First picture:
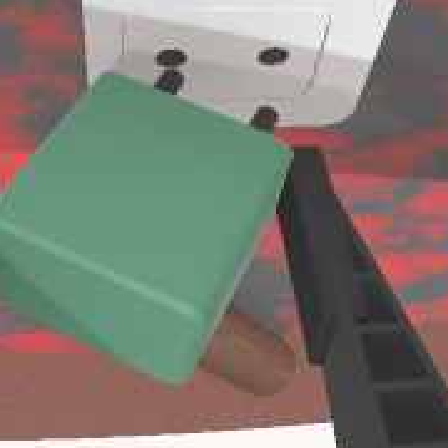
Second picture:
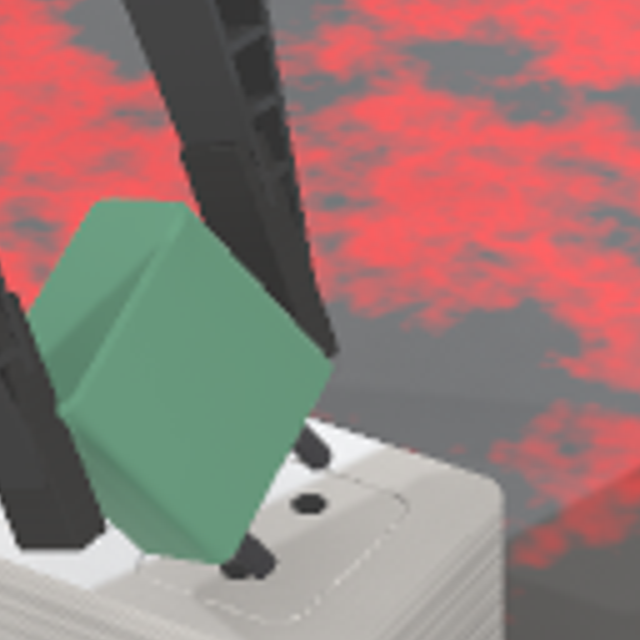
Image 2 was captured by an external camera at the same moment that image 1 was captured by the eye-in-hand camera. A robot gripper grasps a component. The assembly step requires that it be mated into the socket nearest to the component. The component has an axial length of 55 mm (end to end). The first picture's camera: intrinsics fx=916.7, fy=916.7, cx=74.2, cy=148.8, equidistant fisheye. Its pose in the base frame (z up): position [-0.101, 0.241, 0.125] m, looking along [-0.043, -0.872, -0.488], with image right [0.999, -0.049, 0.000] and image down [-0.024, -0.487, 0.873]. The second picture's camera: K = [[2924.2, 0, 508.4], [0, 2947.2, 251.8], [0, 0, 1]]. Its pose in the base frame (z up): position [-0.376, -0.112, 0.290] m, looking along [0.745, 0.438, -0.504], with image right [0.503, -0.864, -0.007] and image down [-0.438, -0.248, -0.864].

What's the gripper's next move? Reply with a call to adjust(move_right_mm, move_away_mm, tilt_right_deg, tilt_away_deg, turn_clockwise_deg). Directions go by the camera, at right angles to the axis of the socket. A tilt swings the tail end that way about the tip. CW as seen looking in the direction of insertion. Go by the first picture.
adjust(0.9, -4.0, 24, 23, -3)
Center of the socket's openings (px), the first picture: (222, 57)
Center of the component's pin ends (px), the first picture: (221, 94)
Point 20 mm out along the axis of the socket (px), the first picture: (232, 152)
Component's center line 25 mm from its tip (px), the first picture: (166, 179)
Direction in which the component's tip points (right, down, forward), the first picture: [0.47, -0.60, 0.65]
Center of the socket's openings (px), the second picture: (275, 535)
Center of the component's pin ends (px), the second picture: (294, 514)
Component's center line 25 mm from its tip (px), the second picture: (201, 420)
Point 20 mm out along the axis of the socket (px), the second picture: (268, 425)
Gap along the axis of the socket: 0.006 m
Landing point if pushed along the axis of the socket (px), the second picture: (296, 544)
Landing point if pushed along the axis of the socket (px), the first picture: (218, 69)
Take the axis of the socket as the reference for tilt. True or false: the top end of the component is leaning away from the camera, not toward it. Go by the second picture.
False
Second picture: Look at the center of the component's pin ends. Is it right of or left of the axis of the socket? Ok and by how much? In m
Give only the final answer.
Right, 0.003 m
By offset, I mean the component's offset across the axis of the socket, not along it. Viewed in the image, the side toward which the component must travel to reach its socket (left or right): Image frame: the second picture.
Left
